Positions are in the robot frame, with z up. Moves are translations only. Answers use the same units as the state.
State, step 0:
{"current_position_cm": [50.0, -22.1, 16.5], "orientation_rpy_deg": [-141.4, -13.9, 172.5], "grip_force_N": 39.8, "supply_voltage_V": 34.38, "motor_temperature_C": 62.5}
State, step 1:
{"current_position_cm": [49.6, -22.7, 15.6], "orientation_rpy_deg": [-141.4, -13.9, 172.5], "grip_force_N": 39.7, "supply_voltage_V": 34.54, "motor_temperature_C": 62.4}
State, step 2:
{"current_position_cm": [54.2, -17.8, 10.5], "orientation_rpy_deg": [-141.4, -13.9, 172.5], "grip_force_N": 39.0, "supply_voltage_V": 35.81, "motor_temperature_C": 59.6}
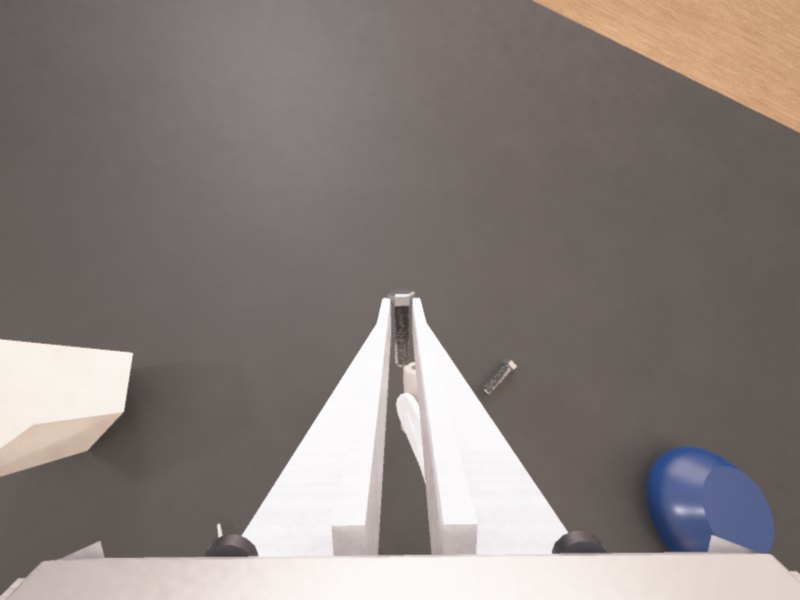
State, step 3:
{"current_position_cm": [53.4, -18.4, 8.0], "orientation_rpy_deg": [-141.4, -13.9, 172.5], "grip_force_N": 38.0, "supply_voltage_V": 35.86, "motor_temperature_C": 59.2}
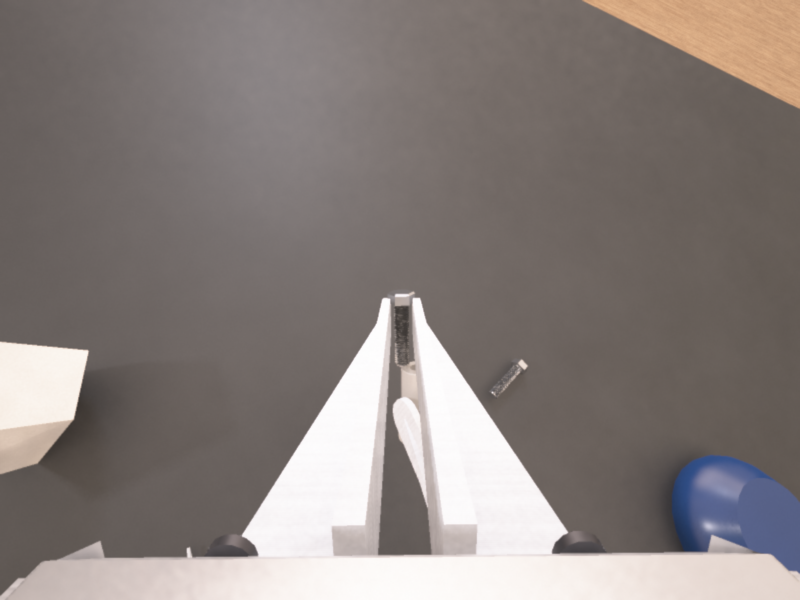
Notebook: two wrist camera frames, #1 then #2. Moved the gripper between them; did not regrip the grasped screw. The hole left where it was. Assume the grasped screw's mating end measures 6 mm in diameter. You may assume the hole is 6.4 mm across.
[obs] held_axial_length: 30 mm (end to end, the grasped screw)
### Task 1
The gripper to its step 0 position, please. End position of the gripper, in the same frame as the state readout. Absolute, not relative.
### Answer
[50.0, -22.1, 16.5]

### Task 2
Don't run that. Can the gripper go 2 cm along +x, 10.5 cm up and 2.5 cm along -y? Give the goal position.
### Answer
[55.4, -20.9, 18.5]
